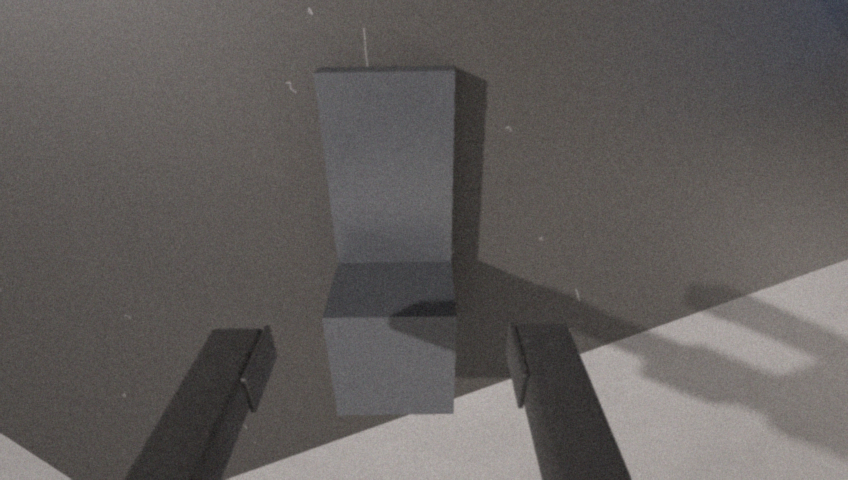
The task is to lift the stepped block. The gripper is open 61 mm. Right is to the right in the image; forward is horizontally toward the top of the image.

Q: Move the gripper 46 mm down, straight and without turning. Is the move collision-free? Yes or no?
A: Yes

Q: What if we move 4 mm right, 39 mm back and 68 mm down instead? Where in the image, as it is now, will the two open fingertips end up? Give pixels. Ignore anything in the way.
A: (343, 298) and (483, 296)

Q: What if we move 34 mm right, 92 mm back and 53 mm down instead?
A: (411, 409) and (542, 407)
